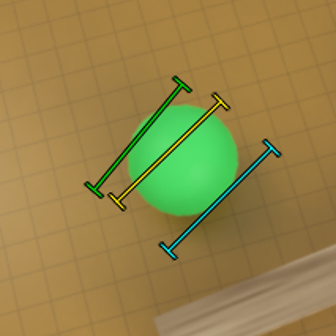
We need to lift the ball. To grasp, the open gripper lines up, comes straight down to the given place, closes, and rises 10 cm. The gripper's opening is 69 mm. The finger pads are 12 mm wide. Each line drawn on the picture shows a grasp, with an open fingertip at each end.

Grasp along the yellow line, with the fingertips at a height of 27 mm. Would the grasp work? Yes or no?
Yes
